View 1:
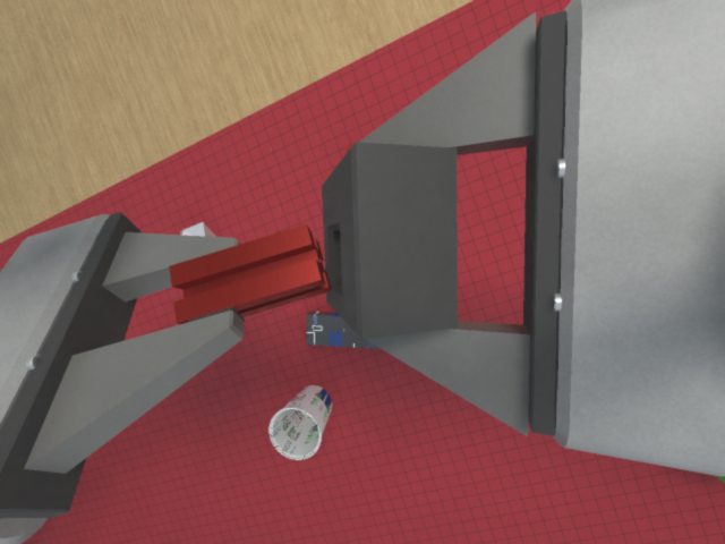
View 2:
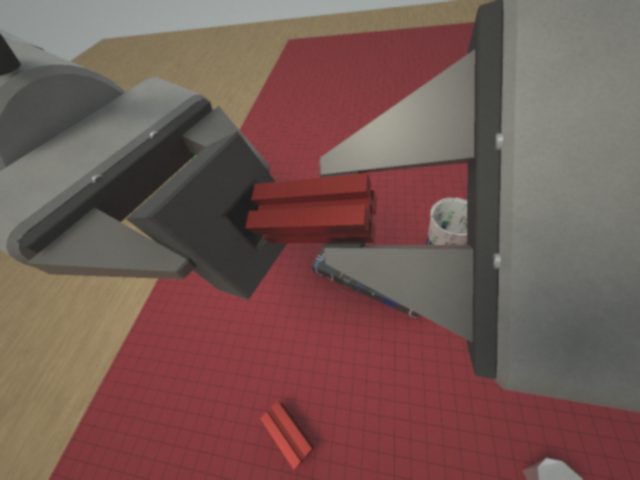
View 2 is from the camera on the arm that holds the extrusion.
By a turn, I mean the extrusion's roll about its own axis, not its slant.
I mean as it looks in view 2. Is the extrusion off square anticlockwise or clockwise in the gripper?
Clockwise
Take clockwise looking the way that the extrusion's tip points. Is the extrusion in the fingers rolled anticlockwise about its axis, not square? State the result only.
No
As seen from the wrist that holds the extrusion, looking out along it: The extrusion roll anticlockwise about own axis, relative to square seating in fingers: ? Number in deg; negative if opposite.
-26
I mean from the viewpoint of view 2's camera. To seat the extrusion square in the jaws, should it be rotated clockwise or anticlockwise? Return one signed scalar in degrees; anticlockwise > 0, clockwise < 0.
26
